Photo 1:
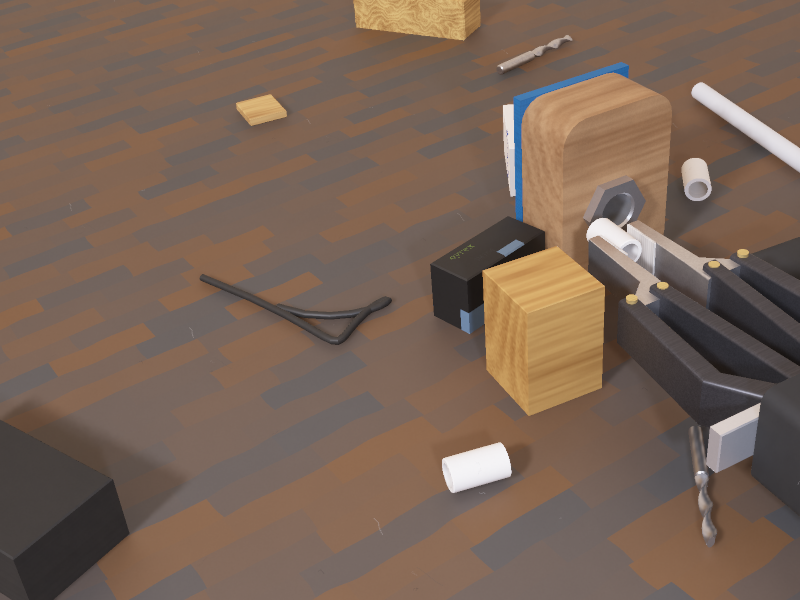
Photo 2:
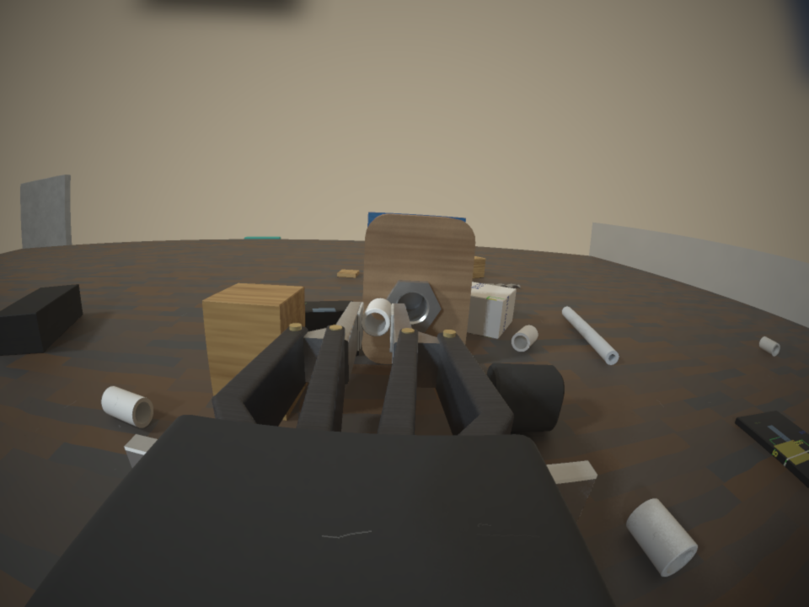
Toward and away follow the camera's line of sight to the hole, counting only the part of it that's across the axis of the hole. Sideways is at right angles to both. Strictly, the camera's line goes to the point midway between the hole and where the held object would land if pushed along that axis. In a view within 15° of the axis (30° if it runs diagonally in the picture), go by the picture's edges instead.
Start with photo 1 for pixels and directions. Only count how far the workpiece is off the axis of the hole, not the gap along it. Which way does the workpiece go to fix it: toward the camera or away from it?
Away from the camera, 12 mm.
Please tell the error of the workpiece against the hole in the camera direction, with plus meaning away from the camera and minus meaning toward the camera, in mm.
-12 mm
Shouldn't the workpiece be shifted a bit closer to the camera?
No
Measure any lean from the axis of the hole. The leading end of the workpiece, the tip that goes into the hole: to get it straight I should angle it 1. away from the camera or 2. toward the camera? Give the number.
2
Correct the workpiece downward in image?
No
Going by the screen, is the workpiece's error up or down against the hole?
The error is down on the screen.
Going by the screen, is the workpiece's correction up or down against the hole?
The correction is up on the screen.
